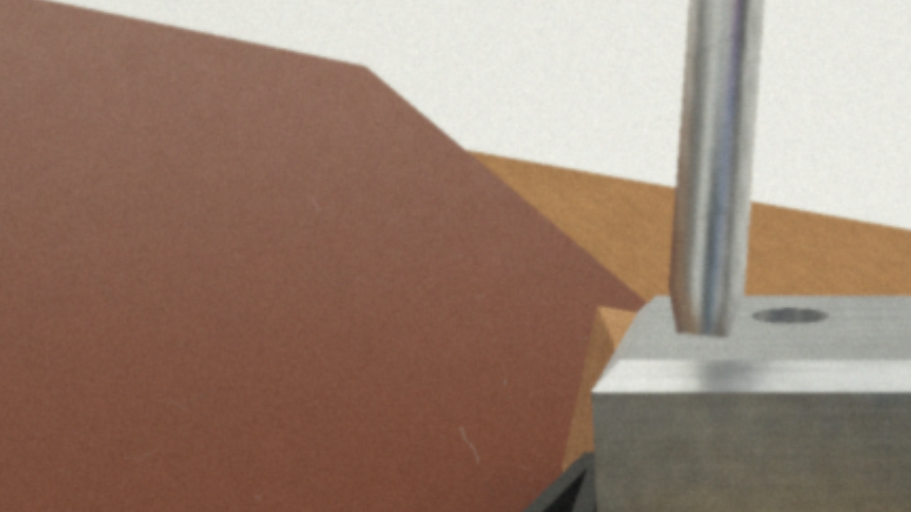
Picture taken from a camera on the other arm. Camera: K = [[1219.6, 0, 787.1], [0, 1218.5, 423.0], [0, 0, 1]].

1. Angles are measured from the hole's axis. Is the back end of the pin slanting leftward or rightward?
It slants rightward.
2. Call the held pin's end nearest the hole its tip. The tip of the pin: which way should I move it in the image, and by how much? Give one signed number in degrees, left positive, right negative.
-4.6°
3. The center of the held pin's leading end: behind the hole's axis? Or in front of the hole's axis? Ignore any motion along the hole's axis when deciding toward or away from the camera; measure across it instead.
in front
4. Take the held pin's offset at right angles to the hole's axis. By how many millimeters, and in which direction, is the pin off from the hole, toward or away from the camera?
22 mm toward the camera
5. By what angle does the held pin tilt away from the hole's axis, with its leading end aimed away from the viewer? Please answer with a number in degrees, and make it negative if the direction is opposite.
-15.0
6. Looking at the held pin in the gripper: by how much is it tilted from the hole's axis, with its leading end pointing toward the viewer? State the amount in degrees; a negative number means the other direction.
15.0
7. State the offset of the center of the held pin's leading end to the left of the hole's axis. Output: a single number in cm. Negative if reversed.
0.7
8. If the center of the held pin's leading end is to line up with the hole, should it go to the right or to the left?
right
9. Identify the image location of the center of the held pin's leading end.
[703, 336]
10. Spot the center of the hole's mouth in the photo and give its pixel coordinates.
[790, 315]
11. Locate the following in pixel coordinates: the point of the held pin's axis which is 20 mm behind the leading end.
[721, 75]
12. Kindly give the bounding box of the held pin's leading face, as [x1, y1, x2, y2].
[676, 334, 729, 338]
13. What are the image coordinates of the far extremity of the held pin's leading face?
[703, 337]
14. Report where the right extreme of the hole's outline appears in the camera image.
[829, 315]
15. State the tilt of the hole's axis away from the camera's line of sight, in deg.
78.3°
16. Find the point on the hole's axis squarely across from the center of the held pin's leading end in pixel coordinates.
[790, 285]
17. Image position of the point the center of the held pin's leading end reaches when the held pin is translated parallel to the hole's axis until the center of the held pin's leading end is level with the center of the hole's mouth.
[703, 372]
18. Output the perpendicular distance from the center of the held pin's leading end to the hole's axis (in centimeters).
2.3 cm
